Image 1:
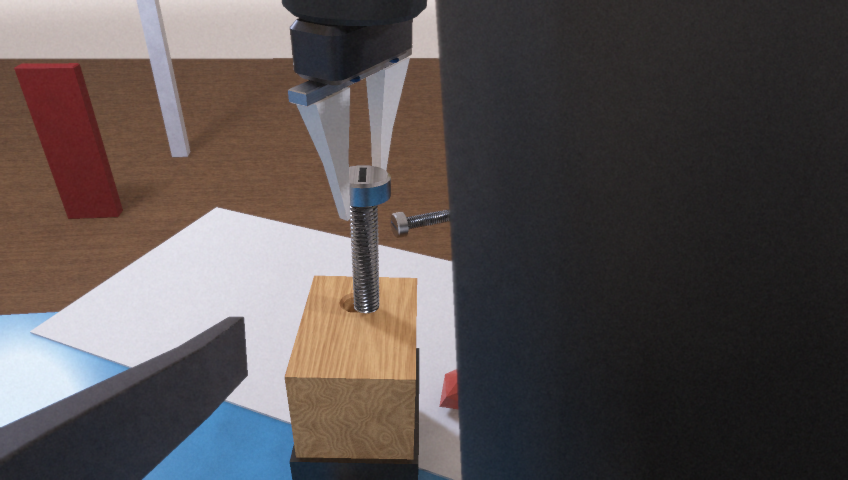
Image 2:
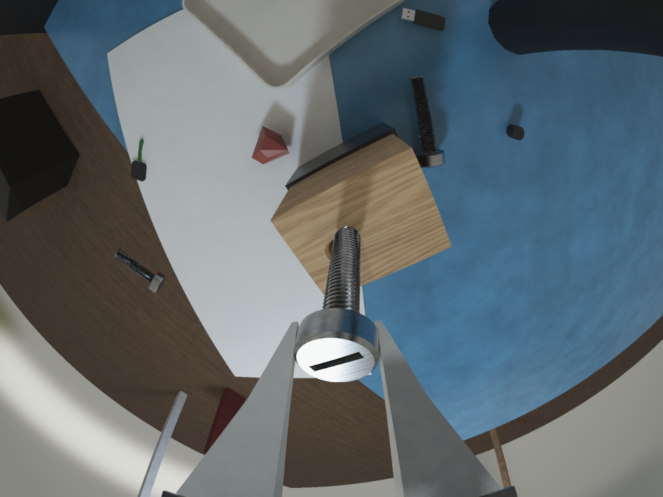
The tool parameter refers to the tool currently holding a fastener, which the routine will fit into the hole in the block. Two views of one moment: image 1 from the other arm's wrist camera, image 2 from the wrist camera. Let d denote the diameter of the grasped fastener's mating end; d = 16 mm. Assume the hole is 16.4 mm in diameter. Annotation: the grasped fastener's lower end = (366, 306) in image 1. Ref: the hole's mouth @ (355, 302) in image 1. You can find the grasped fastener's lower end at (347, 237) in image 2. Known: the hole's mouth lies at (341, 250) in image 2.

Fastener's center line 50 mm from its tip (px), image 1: (364, 235)
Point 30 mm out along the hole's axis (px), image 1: (354, 262)
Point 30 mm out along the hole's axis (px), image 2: (340, 279)
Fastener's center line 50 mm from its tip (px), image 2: (342, 293)
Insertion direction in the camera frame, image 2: [0.05, -0.50, 0.86]
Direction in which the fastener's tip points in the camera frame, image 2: [0.09, -0.53, 0.84]
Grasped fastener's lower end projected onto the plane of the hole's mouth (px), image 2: (347, 235)
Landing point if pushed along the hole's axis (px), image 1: (367, 311)
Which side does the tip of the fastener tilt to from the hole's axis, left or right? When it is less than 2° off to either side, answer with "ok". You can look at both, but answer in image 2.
Right
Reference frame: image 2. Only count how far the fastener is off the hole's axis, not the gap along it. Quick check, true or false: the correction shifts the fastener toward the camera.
False
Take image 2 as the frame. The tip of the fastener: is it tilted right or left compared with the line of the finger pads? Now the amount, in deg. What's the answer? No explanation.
Right, 5°
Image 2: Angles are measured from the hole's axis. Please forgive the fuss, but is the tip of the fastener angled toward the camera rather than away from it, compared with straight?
Yes
